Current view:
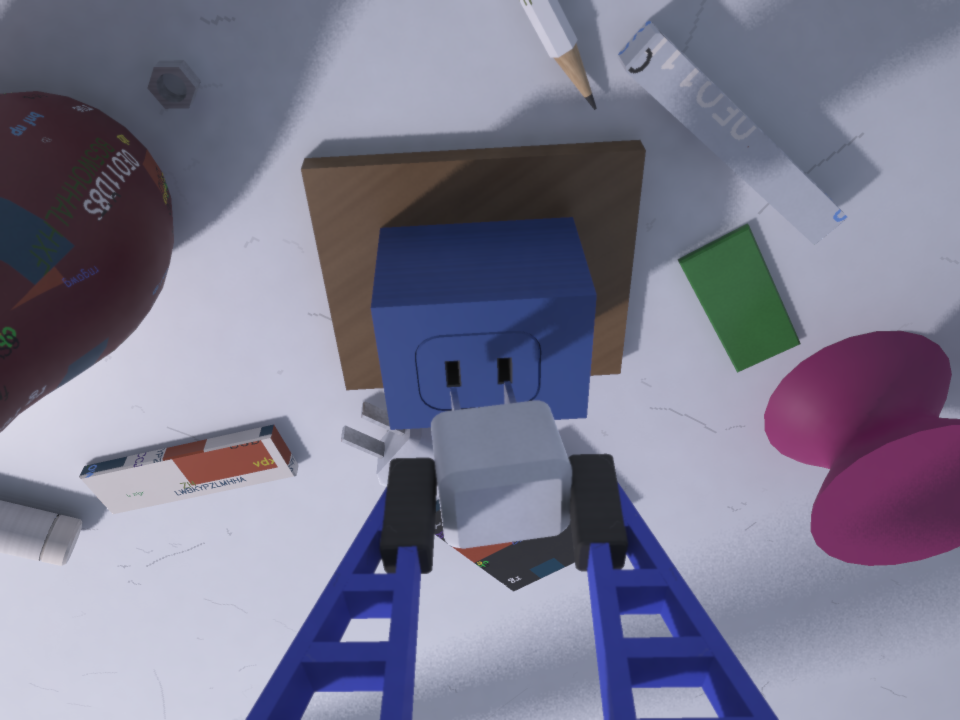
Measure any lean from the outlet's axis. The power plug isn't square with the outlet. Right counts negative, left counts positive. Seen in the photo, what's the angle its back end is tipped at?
-6°
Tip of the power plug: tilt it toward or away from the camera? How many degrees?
Toward, 5°
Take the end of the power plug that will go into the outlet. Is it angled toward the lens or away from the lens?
Away from the lens
